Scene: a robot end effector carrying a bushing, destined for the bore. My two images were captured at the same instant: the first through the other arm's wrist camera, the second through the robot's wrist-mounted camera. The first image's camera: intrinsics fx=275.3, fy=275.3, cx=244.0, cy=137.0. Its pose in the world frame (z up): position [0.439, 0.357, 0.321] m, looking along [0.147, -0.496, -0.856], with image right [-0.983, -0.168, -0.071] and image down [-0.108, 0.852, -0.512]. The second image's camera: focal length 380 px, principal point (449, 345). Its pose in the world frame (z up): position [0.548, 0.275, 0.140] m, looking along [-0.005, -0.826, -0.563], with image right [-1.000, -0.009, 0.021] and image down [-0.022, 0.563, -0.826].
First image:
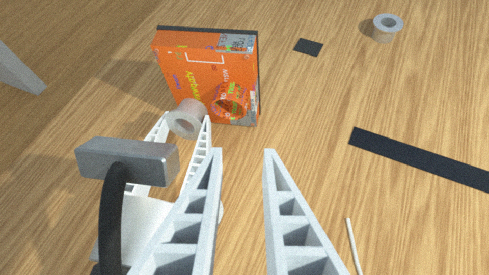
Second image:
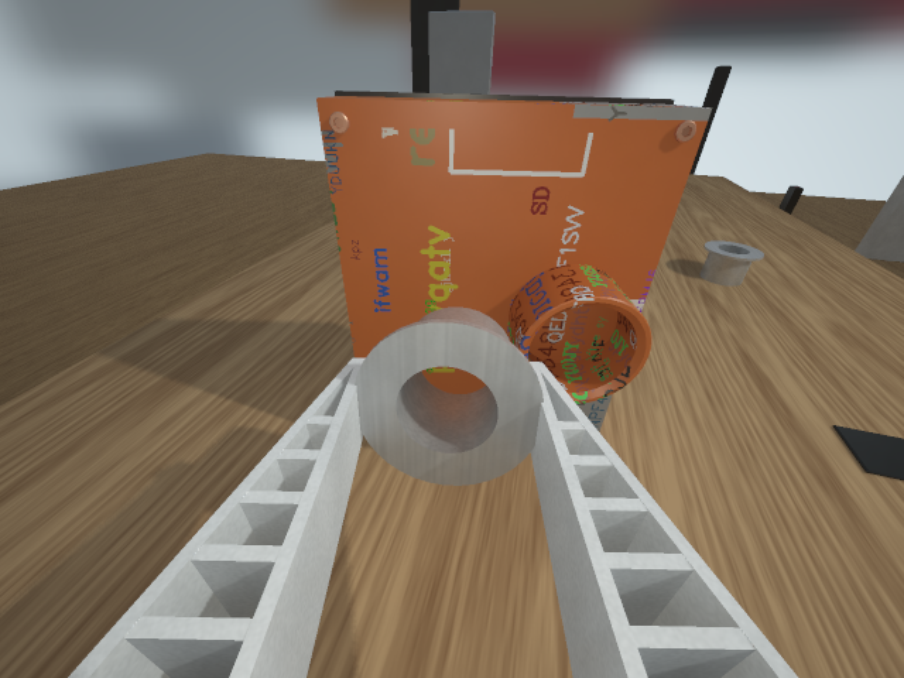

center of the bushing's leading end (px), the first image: (194, 109)
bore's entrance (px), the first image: (228, 109)
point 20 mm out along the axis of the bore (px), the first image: (224, 124)
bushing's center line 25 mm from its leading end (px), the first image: (185, 124)
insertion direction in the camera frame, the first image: [0.17, -0.85, 0.50]
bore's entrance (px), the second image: (583, 356)
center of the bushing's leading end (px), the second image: (457, 359)
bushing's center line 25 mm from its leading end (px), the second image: (447, 406)
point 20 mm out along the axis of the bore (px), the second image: (604, 400)
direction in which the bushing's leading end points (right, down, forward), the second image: [0.11, -0.41, 0.91]
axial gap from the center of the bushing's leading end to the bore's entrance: 4 mm
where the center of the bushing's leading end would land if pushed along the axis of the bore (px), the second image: (457, 351)
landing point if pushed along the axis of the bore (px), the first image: (195, 106)

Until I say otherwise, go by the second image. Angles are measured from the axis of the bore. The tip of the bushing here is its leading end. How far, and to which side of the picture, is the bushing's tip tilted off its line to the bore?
3° to the right

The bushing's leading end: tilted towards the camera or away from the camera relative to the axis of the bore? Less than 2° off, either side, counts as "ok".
away

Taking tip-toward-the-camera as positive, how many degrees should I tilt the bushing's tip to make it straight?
11 degrees

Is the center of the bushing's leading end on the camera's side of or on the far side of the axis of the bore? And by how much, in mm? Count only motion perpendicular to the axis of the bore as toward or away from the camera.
camera's side, 13 mm

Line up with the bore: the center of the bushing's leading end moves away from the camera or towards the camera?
away
